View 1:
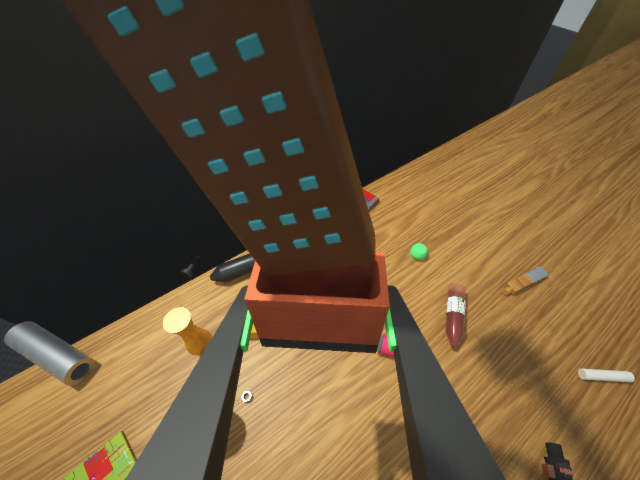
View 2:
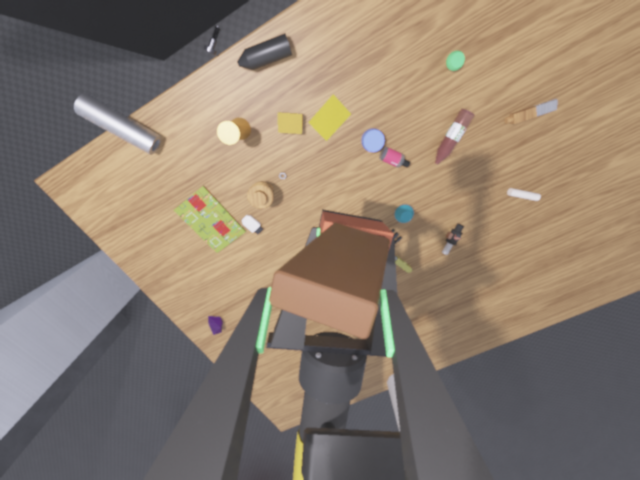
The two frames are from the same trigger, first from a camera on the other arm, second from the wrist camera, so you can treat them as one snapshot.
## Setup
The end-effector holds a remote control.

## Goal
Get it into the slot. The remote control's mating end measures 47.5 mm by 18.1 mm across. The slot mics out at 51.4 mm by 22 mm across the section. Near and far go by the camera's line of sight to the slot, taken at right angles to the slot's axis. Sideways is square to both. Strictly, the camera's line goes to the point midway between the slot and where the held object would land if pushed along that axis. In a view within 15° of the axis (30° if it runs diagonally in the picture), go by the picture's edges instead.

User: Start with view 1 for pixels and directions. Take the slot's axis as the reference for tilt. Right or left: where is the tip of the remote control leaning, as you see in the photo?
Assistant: right
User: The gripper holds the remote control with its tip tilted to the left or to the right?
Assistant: The tip is tilted to the right.
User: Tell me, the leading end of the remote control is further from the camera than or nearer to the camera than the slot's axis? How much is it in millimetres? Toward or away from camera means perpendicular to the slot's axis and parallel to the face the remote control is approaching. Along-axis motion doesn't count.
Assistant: 5 mm further
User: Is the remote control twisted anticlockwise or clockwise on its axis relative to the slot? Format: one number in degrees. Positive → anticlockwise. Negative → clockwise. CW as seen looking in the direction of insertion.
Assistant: -2
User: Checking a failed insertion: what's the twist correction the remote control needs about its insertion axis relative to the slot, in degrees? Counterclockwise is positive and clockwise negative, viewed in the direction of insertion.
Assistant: 2°
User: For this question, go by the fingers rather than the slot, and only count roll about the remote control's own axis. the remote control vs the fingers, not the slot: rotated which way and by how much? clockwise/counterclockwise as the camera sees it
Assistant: clockwise, 13°
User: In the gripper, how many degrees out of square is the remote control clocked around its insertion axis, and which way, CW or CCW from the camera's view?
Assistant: 13° CW
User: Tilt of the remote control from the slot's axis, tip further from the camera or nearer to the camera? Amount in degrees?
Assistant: 3° nearer
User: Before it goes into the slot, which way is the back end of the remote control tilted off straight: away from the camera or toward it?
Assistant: The back end is tilted 3° away from the camera.
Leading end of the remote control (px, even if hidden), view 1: [319, 254]
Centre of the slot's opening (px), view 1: [318, 274]
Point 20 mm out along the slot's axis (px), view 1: [317, 242]
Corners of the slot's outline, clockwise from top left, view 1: [264, 252], [378, 257], [381, 299], [253, 293]
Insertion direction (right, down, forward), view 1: [0.00, 0.68, 0.74]
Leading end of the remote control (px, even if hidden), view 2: [358, 240]
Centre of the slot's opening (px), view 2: [355, 243]
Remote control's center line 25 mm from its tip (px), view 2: [353, 249]
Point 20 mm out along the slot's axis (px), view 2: [359, 252]
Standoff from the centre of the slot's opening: 7 mm
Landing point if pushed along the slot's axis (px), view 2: [357, 237]
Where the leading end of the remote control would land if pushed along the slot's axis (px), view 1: [319, 264]
